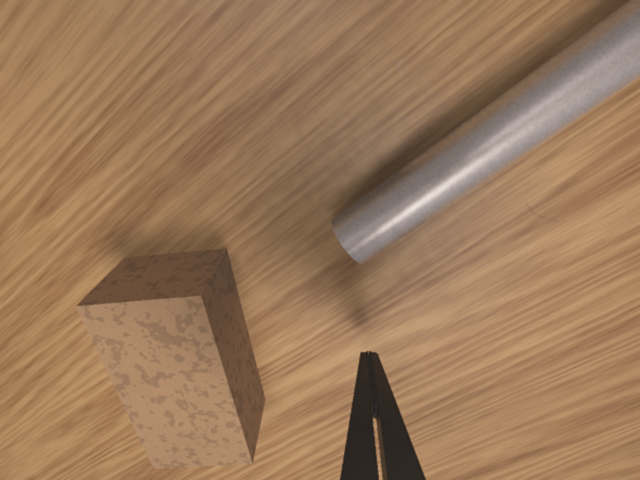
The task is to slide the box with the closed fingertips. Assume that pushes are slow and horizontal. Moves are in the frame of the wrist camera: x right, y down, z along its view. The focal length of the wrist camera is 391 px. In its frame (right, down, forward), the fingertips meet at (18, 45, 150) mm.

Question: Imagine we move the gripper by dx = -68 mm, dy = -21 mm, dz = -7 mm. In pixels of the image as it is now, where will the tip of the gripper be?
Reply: (182, 306)

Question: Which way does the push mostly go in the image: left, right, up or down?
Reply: left

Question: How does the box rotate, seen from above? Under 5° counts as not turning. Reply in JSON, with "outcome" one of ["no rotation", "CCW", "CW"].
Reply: {"outcome": "CCW"}
